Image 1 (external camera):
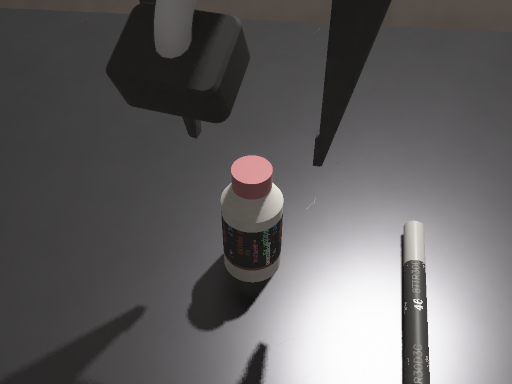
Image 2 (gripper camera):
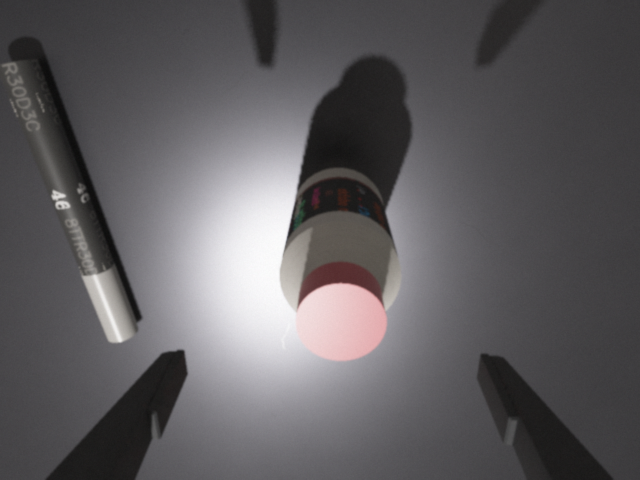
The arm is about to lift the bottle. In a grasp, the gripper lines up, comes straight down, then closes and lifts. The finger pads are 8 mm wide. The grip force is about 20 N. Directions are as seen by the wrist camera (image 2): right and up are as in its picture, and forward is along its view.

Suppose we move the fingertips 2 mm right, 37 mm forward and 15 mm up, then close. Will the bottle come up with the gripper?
Yes.

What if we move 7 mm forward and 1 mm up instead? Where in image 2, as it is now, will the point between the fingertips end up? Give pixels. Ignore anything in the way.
(330, 354)

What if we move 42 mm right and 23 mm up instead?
(487, 276)

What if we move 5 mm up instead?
(331, 344)

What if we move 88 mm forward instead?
(326, 313)

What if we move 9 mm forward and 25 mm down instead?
(331, 443)

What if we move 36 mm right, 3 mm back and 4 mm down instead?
(467, 383)

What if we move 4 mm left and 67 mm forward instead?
(317, 321)

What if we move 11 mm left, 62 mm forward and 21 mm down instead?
(299, 375)
